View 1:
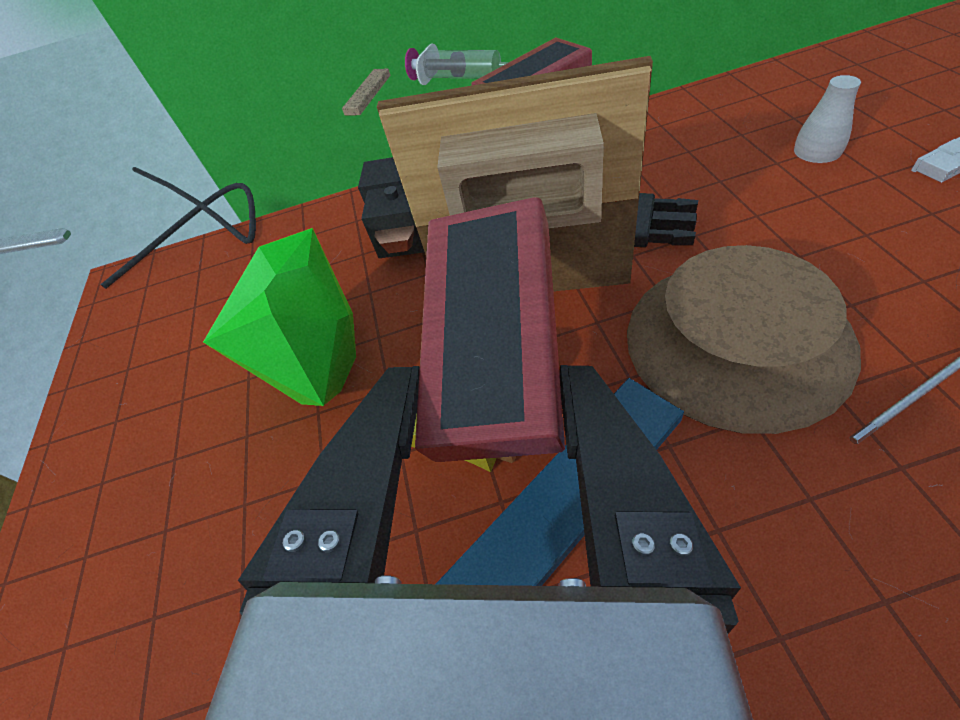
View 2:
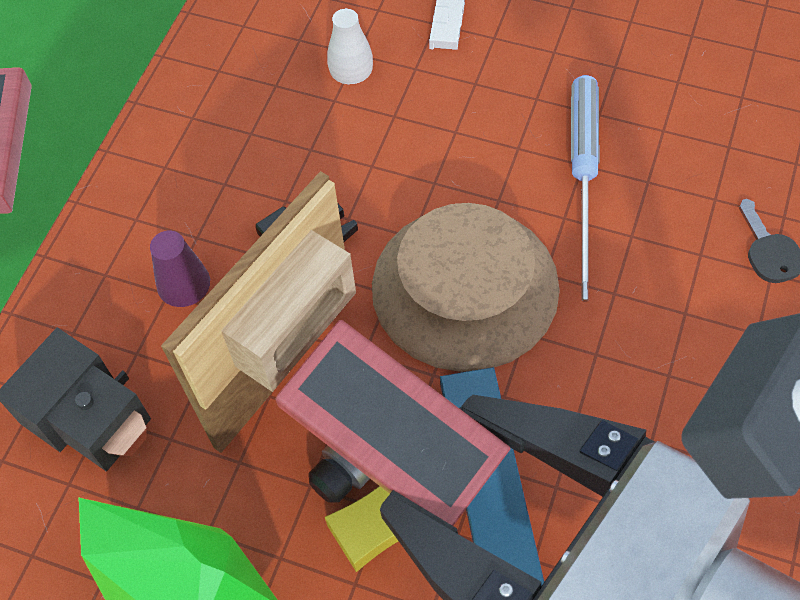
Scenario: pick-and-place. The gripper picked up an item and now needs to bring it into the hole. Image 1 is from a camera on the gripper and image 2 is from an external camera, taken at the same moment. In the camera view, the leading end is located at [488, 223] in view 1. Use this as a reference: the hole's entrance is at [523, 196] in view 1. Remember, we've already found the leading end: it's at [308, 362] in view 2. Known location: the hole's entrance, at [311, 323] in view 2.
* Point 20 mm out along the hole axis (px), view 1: [525, 230]
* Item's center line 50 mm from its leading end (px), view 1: [489, 342]
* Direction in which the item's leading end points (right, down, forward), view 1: [0.00, -0.90, 0.44]
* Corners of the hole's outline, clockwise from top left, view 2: [341, 273], [345, 296], [280, 373], [273, 352]
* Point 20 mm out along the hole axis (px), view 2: [349, 348]
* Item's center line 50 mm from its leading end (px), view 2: [405, 436]
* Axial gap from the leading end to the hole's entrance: 9.1 mm
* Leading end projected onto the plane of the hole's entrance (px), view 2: [291, 351]
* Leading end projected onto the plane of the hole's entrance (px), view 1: [488, 208]
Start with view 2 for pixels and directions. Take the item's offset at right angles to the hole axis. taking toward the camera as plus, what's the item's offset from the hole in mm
+1.0 mm
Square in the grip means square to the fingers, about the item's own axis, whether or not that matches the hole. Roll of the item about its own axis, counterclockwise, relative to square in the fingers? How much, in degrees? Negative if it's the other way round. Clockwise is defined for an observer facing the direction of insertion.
14
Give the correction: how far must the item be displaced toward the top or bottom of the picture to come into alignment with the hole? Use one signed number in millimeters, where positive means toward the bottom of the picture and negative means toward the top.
-13.9 mm
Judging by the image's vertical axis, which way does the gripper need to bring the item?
Up
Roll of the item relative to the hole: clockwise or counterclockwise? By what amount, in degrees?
Counterclockwise, 7°
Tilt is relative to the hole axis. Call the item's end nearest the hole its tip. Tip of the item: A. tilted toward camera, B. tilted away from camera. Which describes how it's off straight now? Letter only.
A
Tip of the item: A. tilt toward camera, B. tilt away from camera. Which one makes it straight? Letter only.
B
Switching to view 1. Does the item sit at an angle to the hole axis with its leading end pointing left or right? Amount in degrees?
0°
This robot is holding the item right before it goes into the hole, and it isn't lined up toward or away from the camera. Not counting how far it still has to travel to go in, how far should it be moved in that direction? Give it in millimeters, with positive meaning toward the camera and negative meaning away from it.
+4.8 mm
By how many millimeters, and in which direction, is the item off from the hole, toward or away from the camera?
4.8 mm away from the camera
